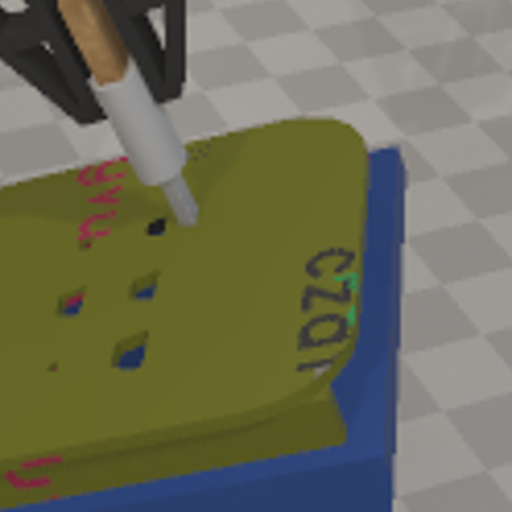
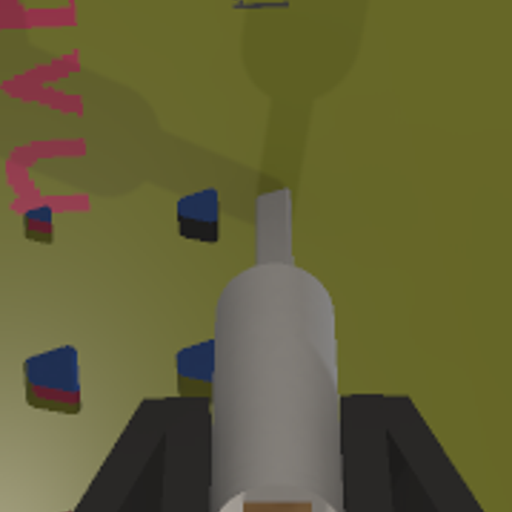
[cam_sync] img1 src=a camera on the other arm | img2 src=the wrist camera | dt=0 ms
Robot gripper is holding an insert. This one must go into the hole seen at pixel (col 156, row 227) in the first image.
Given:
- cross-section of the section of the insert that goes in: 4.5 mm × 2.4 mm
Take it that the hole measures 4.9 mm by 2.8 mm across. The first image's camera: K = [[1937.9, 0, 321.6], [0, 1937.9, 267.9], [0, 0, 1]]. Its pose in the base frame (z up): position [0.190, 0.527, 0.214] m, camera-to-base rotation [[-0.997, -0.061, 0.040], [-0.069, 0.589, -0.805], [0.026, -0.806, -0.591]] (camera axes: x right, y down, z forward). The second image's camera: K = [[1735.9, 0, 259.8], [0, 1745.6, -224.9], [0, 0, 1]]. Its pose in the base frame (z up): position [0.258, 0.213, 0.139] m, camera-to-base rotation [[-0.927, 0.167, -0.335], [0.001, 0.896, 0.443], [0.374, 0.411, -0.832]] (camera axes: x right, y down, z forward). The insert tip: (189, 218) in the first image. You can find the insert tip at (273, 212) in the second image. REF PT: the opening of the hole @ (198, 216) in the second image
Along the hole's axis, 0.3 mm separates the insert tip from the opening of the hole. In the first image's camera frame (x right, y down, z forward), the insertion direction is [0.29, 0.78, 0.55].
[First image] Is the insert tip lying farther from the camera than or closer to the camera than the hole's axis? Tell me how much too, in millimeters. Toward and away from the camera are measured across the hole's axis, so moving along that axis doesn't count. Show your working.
The first image: tip at (189, 218), hole at (156, 227)
The second image: tip at (273, 212), hole at (198, 216)
Let g be the gap along the axis, d the offset away from the first image's camera, and s the offset to the right in the first image
s ≈ 5.1 mm
In the first image it looks -0.6 mm out along the axis: 0.86 g + 0.51 d - 0.01 s = -0.6
In the second image it looks 0.0 mm out along the axis: 0.65 g - 0.72 d - 0.24 s = 0.0
Solving: g = 0.2 mm, d = -1.5 mm
Answer: closer, 1.5 mm

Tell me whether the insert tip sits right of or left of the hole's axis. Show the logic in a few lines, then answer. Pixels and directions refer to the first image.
Tip at (189, 218), hole at (156, 227)
Gap along the axis ≈ 0.3 mm
Pushed straight in, it lands at (189, 219)
Its miss has a component of 34.4 px right
Scale that way ≈ 6.79 px/mm
Offset = 34.4 / 6.79 = 5.1 mm
Answer: right

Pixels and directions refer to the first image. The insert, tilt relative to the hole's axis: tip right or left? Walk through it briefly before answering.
Tip at (189, 218)
30 mm back along its center line: (105, 51)
If it were straight, that would be at (118, 45)
The difference has a component of 14.5 px left
At about 7.23 px/mm, that's 14.5 / 7.23 = 2.0 mm
Its back end leans asin(2.0 / 30) = 4° that way, so its tip points right
Answer: right

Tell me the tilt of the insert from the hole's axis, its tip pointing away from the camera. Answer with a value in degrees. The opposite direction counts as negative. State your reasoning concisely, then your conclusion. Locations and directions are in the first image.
If it were straight, the insert would be seen about 59° from end-on
It's seen about 59° from end-on
Its back end leans 59 - 59 = 0°
Answer: 0
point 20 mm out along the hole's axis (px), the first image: (108, 116)
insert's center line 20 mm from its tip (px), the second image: (276, 444)
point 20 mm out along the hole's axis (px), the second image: (208, 442)
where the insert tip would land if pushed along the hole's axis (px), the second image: (273, 209)
